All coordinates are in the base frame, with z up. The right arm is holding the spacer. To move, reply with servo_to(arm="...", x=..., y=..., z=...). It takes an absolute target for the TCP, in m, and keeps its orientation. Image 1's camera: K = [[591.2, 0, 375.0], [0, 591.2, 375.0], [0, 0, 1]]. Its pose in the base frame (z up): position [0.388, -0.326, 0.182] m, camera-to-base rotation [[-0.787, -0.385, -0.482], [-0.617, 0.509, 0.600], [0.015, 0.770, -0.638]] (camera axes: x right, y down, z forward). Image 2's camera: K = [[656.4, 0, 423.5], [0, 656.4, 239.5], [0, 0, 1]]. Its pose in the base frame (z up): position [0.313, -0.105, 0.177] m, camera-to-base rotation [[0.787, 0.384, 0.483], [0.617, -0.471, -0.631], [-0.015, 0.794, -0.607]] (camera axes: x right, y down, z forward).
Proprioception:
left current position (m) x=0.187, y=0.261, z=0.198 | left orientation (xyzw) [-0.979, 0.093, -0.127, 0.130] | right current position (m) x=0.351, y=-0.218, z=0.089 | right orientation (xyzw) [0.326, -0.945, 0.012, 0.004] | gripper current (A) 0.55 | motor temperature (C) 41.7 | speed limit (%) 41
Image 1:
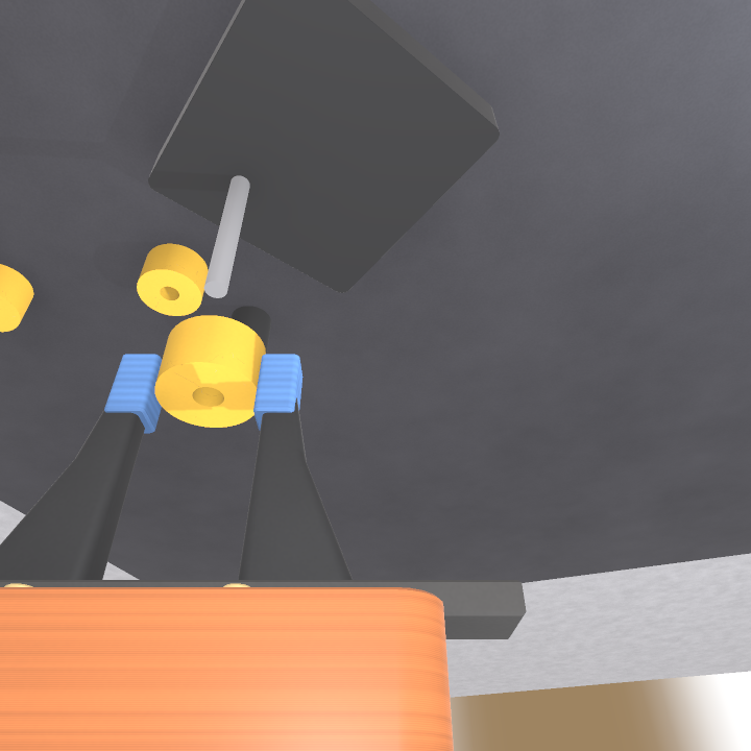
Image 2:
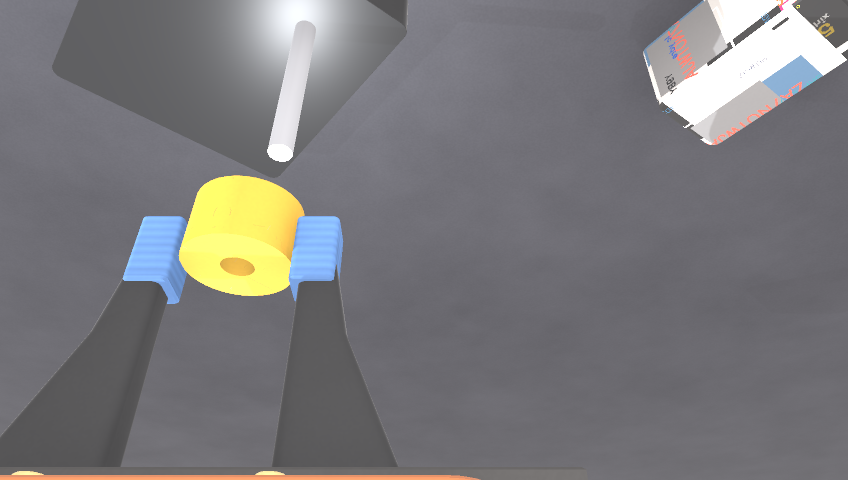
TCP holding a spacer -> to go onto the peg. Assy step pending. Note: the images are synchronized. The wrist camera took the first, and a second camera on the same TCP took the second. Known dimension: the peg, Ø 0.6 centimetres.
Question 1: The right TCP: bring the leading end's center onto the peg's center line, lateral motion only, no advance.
servo_to(arm="right", x=0.355, y=-0.218, z=0.089)
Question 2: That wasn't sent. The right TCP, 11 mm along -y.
servo_to(arm="right", x=0.351, y=-0.229, z=0.089)
